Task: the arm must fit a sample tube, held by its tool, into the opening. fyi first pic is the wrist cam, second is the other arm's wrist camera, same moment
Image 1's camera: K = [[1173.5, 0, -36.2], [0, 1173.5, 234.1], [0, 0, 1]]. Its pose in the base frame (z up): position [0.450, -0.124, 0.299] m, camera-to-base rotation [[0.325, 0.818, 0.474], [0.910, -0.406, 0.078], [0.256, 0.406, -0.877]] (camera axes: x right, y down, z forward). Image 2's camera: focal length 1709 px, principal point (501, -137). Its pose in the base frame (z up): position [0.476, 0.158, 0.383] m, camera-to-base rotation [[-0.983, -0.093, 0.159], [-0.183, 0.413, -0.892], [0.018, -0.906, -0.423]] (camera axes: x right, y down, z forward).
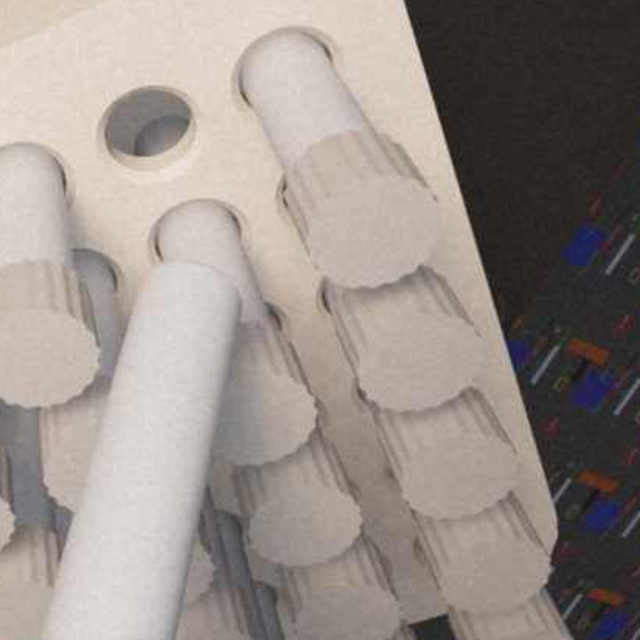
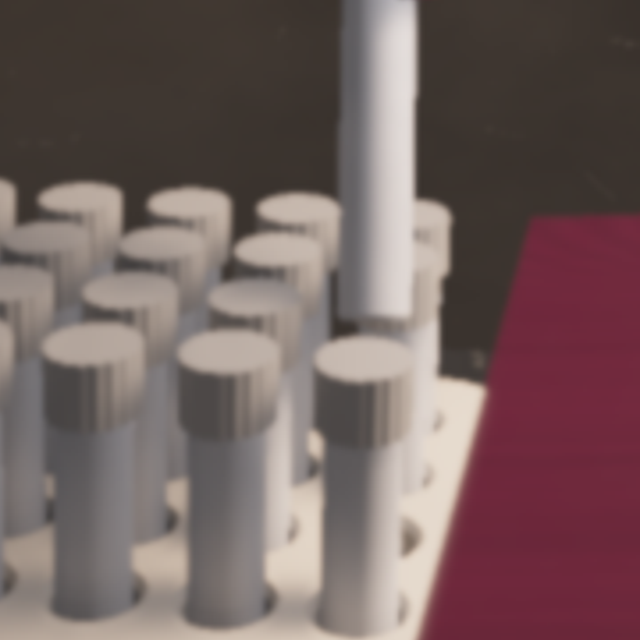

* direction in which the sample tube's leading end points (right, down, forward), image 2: [0.00, 0.97, -0.22]
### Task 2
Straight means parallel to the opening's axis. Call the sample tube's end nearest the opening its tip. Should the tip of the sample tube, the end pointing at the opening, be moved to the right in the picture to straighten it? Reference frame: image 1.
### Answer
No
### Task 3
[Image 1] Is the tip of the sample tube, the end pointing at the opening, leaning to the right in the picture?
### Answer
Yes
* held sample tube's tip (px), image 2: (373, 318)
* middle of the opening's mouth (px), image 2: (375, 536)
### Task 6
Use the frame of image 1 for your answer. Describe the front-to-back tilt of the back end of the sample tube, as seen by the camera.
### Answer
Leaning away from the camera
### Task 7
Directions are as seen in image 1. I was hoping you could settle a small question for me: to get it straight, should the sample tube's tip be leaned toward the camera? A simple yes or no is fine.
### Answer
No
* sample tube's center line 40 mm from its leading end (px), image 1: (130, 543)
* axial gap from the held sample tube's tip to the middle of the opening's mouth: 43.2 mm
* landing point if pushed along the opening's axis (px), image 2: (368, 532)
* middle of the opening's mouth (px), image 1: (151, 135)
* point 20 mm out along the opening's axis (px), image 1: (169, 196)
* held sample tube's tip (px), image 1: (191, 293)
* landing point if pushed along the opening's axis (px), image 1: (148, 145)
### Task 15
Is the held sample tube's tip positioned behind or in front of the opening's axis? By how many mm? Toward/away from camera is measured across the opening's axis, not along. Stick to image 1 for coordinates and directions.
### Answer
behind, 1.5 mm
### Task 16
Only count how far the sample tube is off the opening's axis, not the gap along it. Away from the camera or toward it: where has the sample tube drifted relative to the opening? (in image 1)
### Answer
Away from it
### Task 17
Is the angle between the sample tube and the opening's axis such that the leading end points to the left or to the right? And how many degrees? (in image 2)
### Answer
right, 1 degree
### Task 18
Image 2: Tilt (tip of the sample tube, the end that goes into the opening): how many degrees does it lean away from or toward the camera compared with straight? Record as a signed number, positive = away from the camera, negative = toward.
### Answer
-22°
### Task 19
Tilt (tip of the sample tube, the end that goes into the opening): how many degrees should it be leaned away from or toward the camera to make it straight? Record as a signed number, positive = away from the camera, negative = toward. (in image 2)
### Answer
22°
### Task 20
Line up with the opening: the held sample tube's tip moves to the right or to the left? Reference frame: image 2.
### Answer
right
